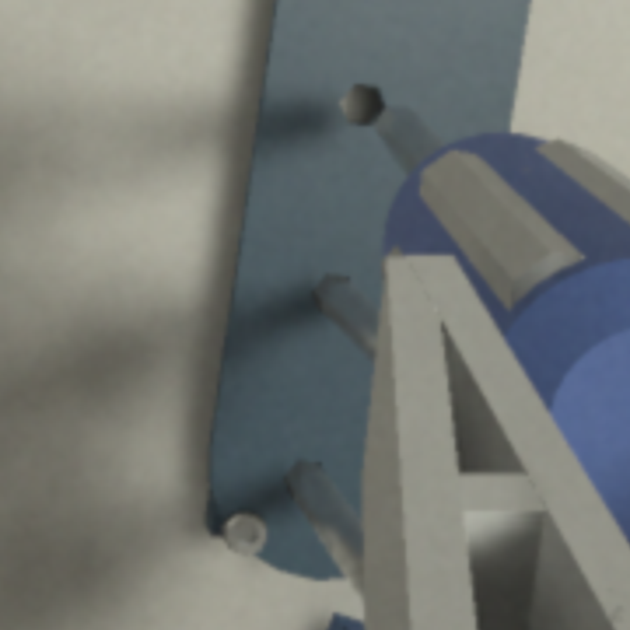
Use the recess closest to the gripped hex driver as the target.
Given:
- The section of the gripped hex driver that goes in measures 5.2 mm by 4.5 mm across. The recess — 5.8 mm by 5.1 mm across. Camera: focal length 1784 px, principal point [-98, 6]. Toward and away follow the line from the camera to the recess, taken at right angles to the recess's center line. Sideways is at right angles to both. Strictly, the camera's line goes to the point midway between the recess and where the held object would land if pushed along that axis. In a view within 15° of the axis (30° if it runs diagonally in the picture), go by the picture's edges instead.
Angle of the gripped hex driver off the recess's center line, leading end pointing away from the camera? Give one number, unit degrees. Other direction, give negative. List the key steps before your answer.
Leading end at [396, 125]
50 mm back along its center line: [473, 214]
If it were straight, that would be at [574, 224]
The difference has a component of 88.3 px closer to the camera
At about 11.04 px/mm, that's 88.3 / 11.04 = 8.0 mm
Its rear end leans asin(8.0 / 50) = 9° that way, so its leading end points farther from the camera
Answer: +9
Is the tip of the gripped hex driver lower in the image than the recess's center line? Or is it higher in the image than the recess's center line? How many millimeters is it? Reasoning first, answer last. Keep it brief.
Leading end at [396, 125], recess at [363, 105]
Gap along the axis ≈ 13.2 mm
Pushed straight in, it lands at [363, 107]
Its miss has a component of 1.8 px down in the image
Scale that way ≈ 8.18 px/mm
Offset = 1.8 / 8.18 = 0.2 mm
Answer: 0.2 mm lower
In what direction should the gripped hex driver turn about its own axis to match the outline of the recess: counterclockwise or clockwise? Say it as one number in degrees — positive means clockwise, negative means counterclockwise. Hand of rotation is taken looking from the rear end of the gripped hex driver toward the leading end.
+8
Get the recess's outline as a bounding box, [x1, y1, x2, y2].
[341, 83, 385, 126]
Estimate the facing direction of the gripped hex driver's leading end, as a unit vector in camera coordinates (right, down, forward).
[0.14, -0.09, 0.99]
